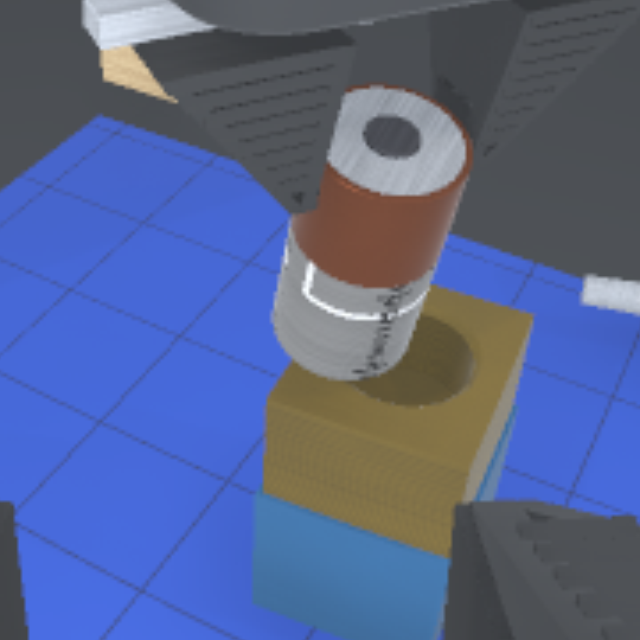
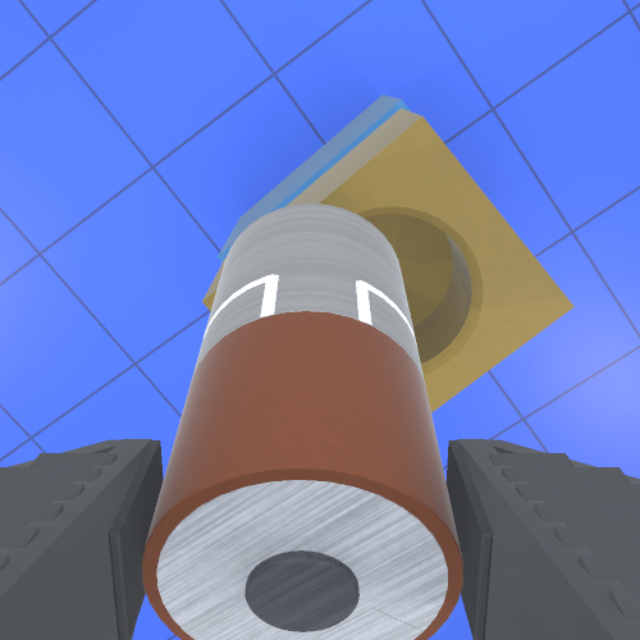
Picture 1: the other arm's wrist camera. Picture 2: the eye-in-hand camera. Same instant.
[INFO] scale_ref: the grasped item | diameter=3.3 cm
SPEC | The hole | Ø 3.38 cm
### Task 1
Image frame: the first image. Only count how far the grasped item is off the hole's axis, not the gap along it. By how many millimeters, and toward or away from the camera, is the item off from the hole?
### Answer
3.7 mm toward the camera.

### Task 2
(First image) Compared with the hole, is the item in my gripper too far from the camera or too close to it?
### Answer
It's too close to the camera.

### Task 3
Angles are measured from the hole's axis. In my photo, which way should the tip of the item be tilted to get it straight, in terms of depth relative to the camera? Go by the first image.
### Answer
Toward the camera

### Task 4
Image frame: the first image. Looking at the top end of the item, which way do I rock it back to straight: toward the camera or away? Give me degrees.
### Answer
Away from the camera, 11°

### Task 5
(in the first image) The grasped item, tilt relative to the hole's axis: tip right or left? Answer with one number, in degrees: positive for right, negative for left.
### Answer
-7

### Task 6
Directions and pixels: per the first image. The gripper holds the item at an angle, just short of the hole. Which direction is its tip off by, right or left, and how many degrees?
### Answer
Left, 7 degrees

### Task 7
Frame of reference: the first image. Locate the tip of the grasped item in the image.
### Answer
(341,323)

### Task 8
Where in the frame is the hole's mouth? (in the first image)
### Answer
(406,351)

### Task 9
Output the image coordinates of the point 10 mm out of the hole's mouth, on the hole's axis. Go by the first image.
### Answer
(411,320)

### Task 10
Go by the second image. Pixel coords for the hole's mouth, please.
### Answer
(390,297)

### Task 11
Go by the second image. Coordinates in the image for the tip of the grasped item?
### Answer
(312,285)

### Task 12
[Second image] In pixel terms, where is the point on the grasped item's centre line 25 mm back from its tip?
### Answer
(309,369)

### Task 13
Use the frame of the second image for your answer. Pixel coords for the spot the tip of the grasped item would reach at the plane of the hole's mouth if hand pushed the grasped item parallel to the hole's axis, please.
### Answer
(312,269)

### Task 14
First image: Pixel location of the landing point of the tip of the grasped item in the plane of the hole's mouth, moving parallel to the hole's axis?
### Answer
(338,353)

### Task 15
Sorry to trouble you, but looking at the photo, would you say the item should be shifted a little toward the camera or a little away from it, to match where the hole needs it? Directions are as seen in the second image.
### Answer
away

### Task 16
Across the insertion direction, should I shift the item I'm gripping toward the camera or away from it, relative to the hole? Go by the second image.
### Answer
I should shift it away from the camera.
